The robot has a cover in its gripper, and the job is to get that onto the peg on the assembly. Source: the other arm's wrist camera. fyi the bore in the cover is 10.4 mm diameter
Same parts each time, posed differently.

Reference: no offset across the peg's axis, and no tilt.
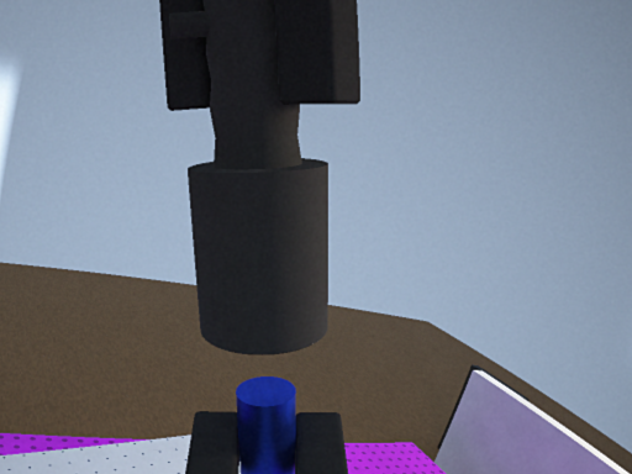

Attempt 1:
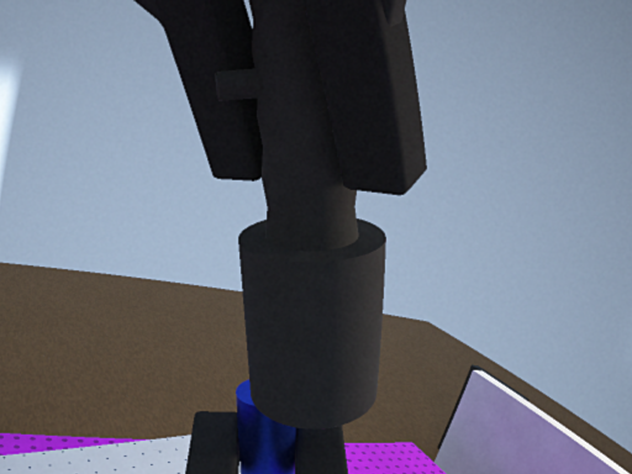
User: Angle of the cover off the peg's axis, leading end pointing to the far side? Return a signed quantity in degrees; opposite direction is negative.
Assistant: 5
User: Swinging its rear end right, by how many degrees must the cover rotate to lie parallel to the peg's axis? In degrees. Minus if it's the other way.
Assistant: 1
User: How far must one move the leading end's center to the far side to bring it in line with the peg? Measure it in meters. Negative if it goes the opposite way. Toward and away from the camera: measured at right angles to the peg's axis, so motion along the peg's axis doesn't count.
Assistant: 0.0040
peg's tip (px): [265, 390]
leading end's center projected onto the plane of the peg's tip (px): [313, 403]
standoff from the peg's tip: 0.0024 m

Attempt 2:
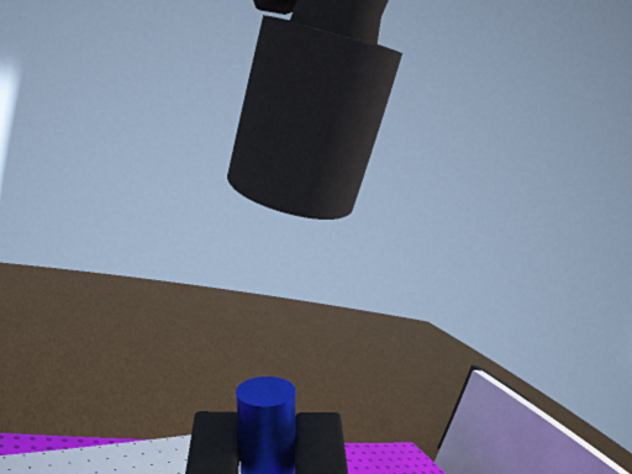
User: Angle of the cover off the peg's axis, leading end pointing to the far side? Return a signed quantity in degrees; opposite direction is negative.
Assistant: 11
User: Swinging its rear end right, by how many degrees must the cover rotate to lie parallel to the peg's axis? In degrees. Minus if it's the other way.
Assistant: -15
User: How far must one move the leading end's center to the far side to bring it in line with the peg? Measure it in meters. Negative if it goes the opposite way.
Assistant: -0.0054
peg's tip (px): [265, 390]
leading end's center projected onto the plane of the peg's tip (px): [292, 374]
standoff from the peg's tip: 0.0306 m

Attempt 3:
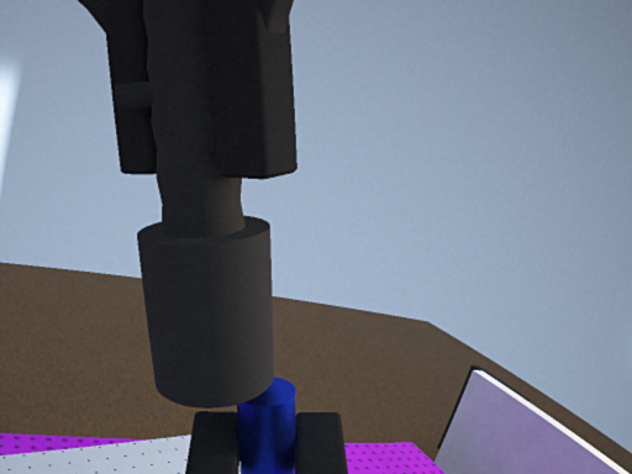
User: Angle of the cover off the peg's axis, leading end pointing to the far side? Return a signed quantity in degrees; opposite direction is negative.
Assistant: 0
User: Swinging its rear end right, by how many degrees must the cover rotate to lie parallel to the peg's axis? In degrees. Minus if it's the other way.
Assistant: 0
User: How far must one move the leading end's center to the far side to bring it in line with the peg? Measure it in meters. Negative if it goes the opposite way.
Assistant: -0.0016
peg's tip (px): [265, 390]
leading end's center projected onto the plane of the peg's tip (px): [215, 388]
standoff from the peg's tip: 0.0019 m

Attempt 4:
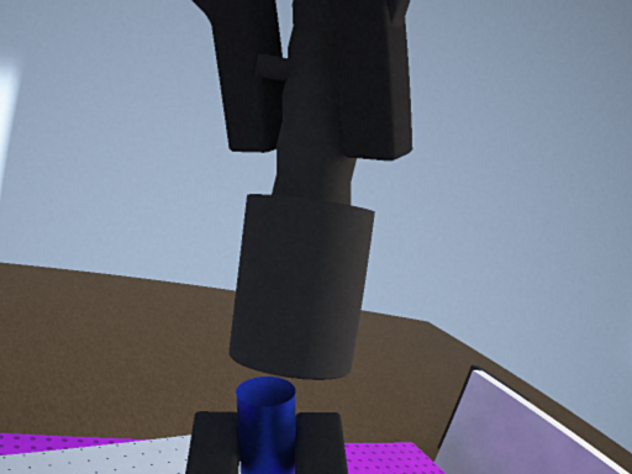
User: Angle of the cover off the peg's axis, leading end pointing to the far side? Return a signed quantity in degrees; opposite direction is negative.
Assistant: -13
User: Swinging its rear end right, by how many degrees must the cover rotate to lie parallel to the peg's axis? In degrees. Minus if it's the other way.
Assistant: -9
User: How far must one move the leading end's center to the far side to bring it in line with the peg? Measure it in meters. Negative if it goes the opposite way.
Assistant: 0.0002
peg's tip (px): [265, 390]
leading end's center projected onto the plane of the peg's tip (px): [289, 391]
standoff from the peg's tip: 0.0052 m

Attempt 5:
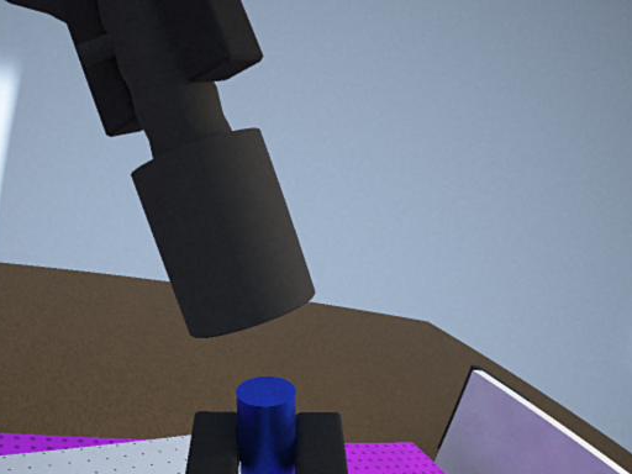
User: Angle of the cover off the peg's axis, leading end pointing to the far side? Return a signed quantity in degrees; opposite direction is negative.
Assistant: -11
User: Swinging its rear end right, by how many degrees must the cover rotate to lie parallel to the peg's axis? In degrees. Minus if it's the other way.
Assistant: 17
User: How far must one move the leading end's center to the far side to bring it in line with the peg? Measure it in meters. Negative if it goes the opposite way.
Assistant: 0.0024
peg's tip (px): [265, 390]
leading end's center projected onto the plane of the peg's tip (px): [255, 398]
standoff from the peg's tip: 0.0143 m

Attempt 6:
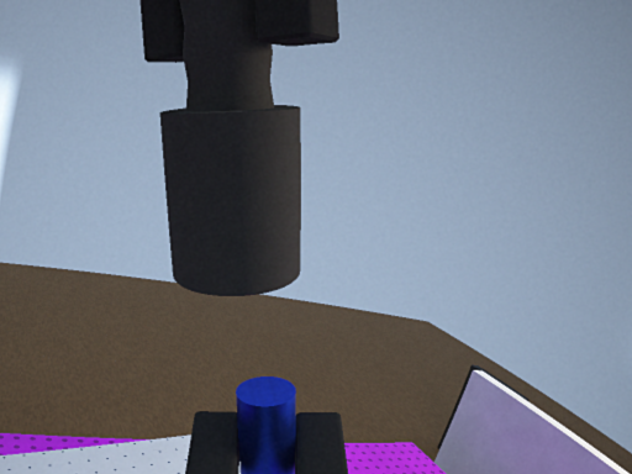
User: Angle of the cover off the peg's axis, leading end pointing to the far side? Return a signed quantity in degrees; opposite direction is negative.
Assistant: 3
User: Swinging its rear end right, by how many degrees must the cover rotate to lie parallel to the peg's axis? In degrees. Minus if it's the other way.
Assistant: -1
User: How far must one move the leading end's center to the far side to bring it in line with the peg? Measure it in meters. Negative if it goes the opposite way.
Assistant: -0.0031
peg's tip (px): [265, 390]
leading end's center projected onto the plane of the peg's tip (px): [242, 382]
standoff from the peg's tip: 0.0189 m

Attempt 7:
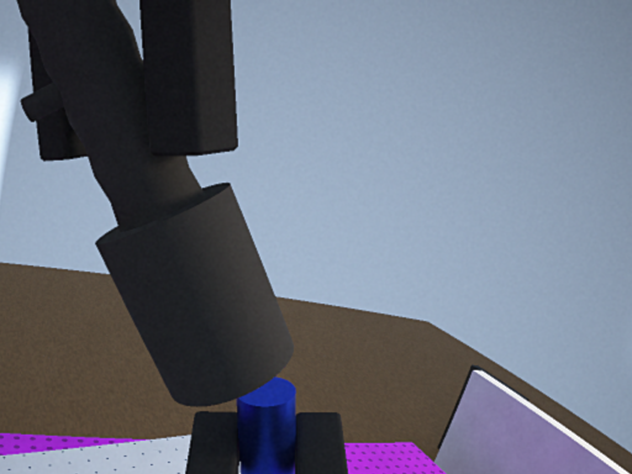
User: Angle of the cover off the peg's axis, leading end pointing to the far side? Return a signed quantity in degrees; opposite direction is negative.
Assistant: -1
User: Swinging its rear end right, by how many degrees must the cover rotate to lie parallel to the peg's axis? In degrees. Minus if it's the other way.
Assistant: 19
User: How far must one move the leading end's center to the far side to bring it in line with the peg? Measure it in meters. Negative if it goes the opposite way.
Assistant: 0.0058
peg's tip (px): [265, 390]
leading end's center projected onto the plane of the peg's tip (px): [234, 411]
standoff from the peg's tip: 0.0074 m
